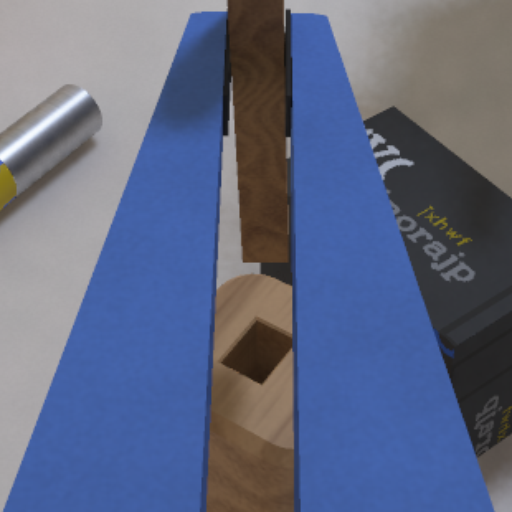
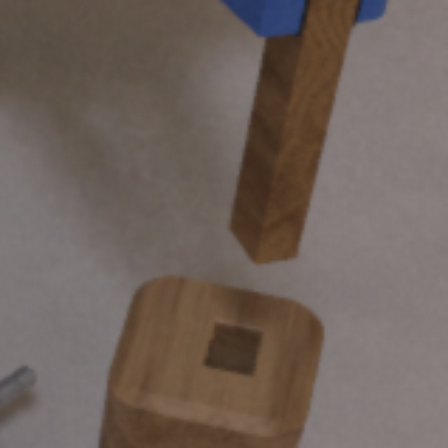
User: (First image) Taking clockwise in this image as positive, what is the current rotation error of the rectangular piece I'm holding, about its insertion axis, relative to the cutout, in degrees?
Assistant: -32°

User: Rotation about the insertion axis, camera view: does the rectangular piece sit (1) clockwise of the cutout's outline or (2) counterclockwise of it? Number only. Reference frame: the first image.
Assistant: 2

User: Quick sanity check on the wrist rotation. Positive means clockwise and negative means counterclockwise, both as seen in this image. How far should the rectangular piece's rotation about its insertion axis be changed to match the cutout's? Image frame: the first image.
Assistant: 32°

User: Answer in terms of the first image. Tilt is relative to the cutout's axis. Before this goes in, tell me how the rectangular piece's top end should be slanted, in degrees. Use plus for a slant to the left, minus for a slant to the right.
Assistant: -2°

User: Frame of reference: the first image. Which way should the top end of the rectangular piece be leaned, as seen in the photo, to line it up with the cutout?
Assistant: Right

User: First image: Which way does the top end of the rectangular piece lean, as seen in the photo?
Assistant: Left

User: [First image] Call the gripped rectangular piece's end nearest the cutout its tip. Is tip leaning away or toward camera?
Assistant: away

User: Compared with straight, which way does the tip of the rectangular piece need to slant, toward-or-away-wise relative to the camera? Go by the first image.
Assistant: Toward the camera

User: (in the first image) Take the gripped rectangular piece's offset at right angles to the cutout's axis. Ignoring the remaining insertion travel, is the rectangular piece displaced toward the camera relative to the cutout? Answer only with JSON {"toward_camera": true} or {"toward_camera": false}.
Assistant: {"toward_camera": false}

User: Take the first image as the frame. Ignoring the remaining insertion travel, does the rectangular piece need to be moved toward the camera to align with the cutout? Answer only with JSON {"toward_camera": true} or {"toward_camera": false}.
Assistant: {"toward_camera": true}

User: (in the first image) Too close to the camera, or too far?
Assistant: Too far.
